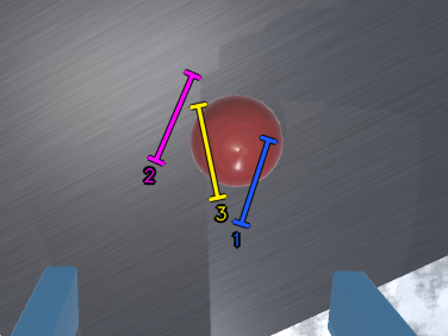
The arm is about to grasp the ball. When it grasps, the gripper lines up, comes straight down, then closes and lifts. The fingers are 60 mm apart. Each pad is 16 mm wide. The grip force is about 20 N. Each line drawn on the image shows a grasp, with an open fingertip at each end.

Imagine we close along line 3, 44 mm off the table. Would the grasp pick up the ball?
No
